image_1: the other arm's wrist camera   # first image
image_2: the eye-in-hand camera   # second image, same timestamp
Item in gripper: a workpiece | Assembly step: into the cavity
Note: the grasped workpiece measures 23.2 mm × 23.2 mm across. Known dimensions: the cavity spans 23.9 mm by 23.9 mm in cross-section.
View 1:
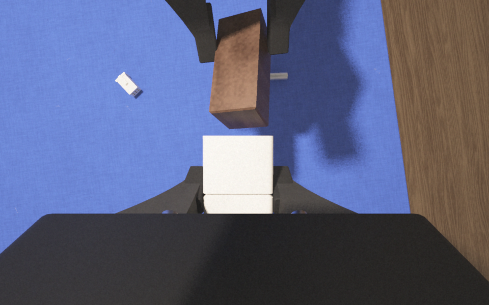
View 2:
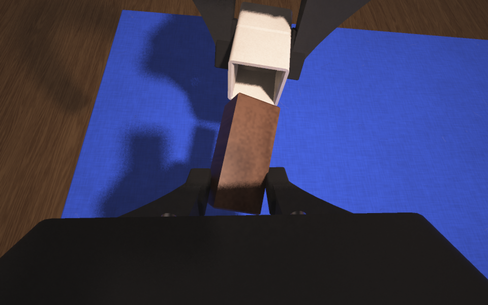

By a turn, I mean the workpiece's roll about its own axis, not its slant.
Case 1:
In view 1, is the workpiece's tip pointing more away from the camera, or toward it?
Toward

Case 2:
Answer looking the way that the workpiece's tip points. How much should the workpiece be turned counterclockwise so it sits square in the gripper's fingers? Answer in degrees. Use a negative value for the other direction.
21.7

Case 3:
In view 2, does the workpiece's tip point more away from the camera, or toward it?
Away
